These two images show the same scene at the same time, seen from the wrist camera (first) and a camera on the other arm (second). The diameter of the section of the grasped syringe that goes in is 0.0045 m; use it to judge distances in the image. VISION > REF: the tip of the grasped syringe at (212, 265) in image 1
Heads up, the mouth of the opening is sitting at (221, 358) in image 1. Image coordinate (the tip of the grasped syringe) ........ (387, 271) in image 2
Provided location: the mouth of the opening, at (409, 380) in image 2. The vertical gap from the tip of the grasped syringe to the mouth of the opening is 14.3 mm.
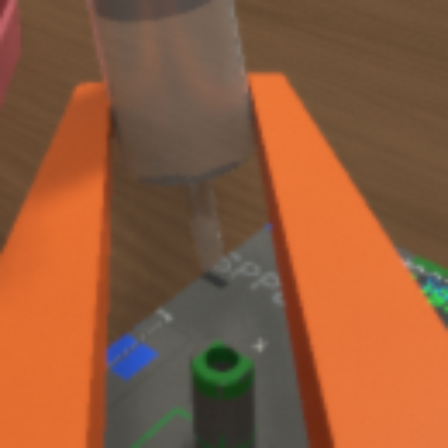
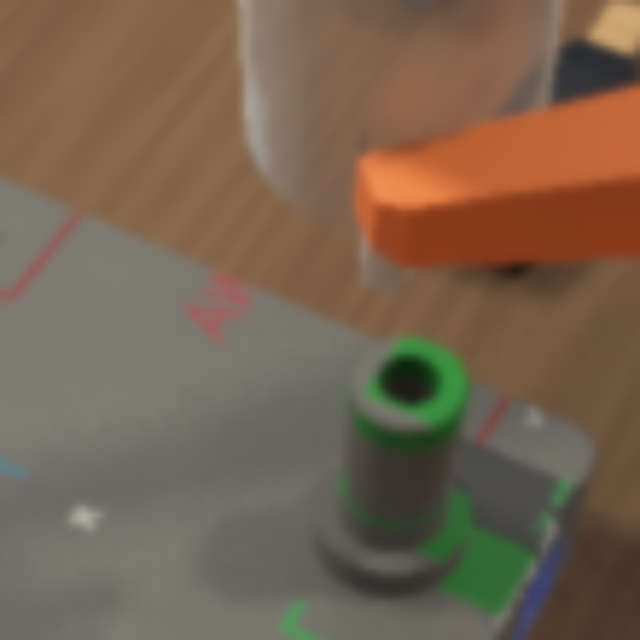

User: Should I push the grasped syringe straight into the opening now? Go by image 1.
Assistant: Not yet. Tilt the grasped syringe's top 8° right and 5° toward the camera, pivoting on its bottom. Move the grasped syringe 1 mm right and 3 mm toward the camera. Then slide it straight in.
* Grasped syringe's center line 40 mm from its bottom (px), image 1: (161, 8)
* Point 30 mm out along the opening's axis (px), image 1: (215, 186)
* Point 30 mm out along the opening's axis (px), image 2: (449, 96)
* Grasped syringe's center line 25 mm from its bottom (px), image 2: (397, 51)
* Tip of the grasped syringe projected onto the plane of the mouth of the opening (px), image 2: (372, 395)
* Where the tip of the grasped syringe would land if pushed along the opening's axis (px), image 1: (215, 343)
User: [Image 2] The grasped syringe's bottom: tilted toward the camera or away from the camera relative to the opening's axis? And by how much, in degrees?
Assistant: Away, 9°
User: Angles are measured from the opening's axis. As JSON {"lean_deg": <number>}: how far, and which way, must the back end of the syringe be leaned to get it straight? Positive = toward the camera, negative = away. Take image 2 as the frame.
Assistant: {"lean_deg": -9}
